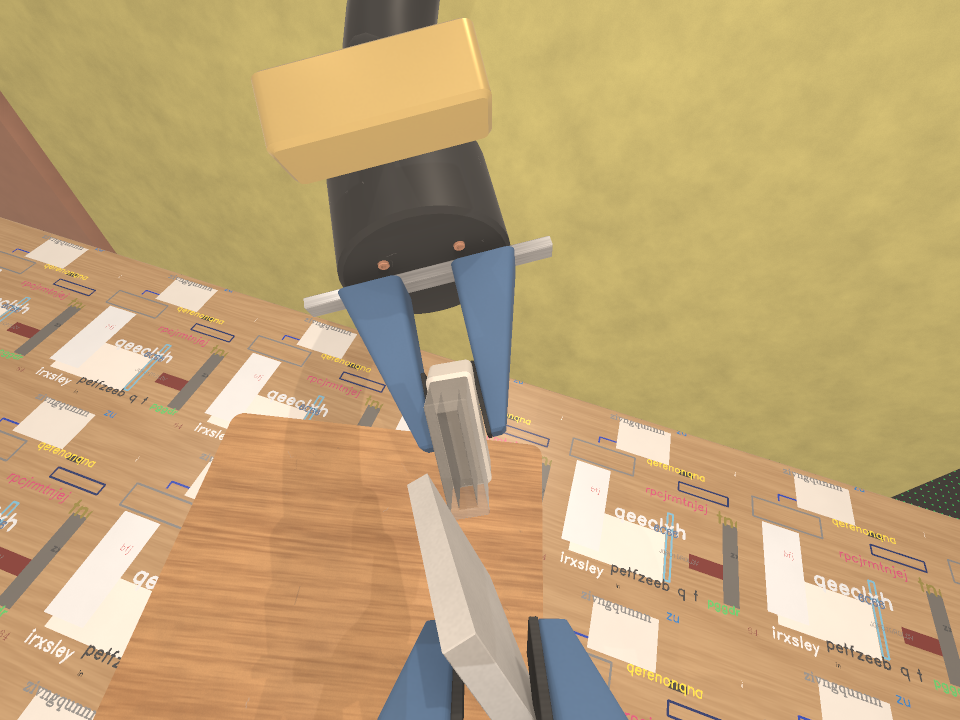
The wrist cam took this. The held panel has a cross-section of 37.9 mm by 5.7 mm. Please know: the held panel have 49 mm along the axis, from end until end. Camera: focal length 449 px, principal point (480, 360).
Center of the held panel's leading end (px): (450, 532)
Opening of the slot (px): (458, 463)
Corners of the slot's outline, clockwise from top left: (436, 414), (456, 411), (477, 507), (459, 510)
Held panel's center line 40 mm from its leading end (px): (494, 667)
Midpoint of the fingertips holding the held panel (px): (496, 633)
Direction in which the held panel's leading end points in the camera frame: [-0.26, -0.25, 0.93]
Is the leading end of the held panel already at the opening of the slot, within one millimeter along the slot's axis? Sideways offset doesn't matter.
No
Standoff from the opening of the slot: 38.0 mm
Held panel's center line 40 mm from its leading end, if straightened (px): (439, 685)
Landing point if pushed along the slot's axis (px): (456, 456)
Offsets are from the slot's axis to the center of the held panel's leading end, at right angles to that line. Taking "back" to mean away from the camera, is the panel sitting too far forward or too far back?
too far forward
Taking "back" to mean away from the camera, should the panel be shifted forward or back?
back
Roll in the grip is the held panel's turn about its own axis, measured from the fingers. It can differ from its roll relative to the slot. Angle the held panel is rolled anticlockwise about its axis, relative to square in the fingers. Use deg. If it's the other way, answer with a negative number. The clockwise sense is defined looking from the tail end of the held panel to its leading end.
26
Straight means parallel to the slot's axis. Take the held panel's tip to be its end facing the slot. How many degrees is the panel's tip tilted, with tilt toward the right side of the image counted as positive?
-14°
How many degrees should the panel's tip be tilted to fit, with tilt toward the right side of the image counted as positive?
14°
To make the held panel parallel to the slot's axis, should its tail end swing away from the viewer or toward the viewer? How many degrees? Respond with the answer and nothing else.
Away, 5°
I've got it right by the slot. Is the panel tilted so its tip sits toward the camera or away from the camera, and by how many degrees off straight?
Tip away from the camera, 5°
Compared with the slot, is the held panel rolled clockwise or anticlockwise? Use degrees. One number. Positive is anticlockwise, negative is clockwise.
15
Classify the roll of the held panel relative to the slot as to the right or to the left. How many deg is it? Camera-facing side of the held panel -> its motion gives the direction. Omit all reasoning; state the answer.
Left, 15°
